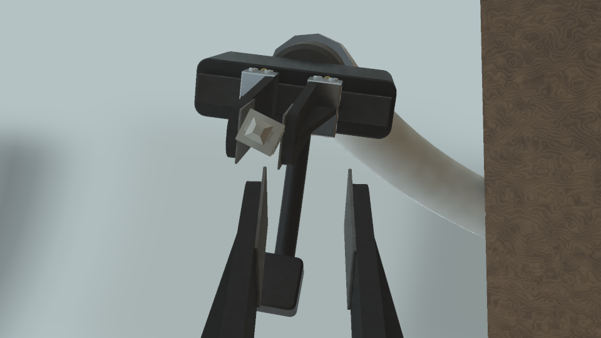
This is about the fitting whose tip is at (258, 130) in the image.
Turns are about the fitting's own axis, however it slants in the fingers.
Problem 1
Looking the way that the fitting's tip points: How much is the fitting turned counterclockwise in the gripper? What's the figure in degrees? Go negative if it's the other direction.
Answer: 19

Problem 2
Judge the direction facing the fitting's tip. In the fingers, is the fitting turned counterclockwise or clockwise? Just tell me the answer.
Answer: Clockwise

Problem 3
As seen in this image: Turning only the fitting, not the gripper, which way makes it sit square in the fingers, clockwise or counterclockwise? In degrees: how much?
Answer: Counterclockwise, 19 degrees

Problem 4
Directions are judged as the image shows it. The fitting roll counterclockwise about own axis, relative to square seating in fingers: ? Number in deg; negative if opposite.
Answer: -19
